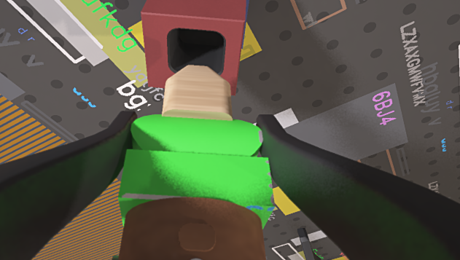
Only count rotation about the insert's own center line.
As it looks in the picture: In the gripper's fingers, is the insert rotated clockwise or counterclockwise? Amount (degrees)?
clockwise, 4°
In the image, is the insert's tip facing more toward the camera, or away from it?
away
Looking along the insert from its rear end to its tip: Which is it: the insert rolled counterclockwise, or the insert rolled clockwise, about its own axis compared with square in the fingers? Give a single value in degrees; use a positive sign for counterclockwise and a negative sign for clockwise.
-4
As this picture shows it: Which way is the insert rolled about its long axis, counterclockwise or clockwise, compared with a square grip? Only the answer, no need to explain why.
clockwise
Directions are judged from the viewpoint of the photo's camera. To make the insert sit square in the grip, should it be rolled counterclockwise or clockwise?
counterclockwise
